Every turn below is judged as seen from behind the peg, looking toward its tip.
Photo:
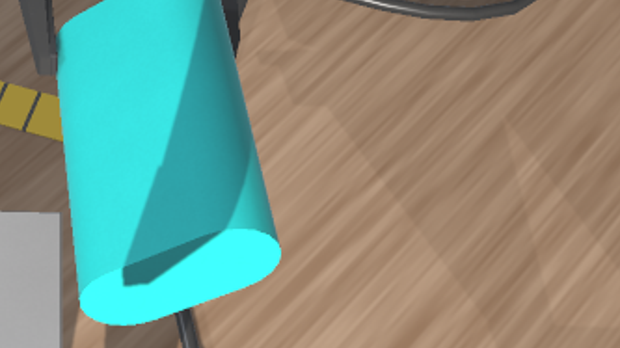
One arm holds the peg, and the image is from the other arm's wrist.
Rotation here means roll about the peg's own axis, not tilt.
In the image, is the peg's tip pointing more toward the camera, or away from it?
Toward

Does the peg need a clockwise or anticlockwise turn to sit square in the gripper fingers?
Anticlockwise

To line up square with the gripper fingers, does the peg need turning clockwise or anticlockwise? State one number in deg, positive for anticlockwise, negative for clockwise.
32
